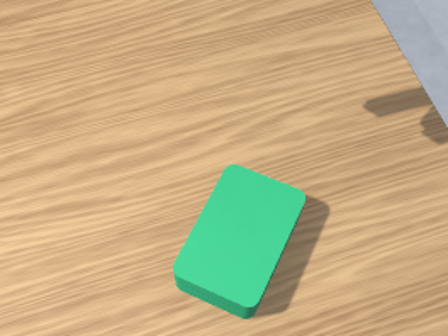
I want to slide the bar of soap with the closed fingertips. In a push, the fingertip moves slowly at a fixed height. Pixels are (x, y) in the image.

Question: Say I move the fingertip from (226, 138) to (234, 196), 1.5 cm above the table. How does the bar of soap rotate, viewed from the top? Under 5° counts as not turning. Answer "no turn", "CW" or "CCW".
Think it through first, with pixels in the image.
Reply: In the image, it goes mostly down.
The center of mass is at (239, 240).
The push's line passes through the center of mass.
Pushing down, through the center of mass, slides it with almost no turn.
Answer: no turn
